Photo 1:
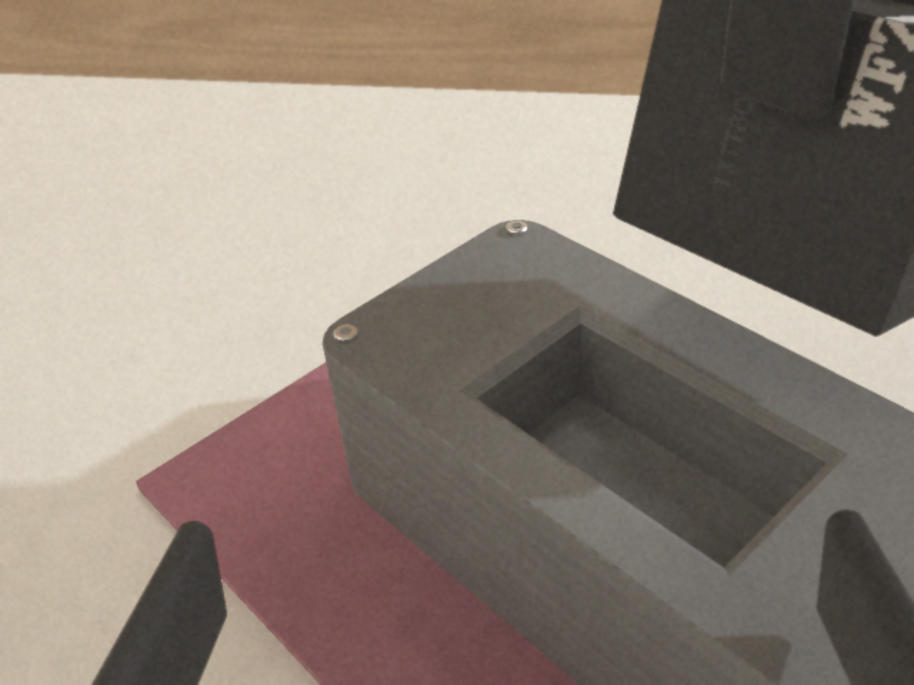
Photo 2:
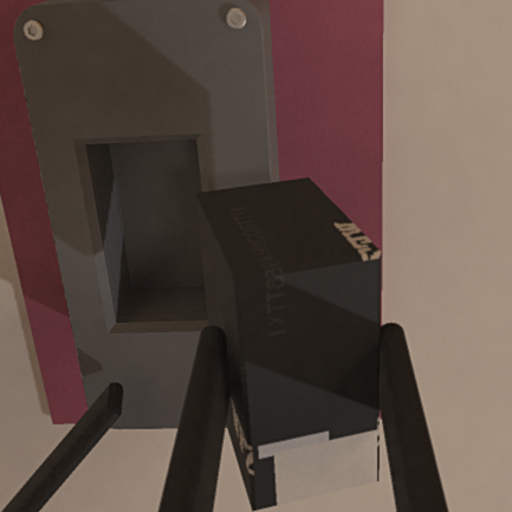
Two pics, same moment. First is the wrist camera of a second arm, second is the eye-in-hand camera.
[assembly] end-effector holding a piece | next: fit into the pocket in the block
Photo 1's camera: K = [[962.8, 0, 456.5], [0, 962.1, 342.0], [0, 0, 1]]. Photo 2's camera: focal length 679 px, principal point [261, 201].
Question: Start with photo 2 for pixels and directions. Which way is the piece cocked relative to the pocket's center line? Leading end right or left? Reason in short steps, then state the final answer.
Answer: Leading end at [258, 284]
30 mm back along its center line: [297, 357]
If it were straight, that would be at [249, 365]
The difference has a component of 43.8 px right
At about 5.41 px/mm, that's 43.8 / 5.41 = 8.1 mm
Its tail end leans asin(8.1 / 30) = 16° that way, so its leading end points left
=> Left
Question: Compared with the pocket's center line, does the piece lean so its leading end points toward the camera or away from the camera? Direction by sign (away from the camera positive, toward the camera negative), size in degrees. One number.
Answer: 7
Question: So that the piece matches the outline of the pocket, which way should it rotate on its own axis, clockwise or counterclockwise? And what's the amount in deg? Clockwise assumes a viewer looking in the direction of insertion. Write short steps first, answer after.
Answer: Across its leading end, its midline runs from [208, 292] to [308, 275]
Matched to the pocket, that would run from [208, 293] to [308, 275]
So it's rolled about 1° clockwise
=> 1° counterclockwise
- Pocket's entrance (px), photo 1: [643, 420]
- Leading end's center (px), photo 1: [772, 258]
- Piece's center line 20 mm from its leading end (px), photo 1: [811, 139]
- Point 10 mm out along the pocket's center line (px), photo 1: [647, 375]
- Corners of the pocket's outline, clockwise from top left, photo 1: [475, 390], [580, 315], [829, 454], [725, 559]
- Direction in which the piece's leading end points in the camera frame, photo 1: [-0.14, 0.87, 0.47]
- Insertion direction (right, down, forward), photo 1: [0.07, 0.75, 0.65]
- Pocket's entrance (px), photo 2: [152, 240]
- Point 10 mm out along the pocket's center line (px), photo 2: [143, 258]
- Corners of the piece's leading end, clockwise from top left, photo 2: [198, 194], [304, 179], [311, 361], [216, 380]
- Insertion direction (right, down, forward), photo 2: [0.05, -0.39, 0.92]
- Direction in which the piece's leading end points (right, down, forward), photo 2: [-0.24, -0.34, 0.91]
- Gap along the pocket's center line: 18.7 mm
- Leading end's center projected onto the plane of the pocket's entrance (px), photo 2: [263, 246]
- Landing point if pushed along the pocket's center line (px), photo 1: [756, 345]
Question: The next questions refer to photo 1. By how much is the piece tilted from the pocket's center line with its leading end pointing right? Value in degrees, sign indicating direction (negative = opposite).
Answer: -8
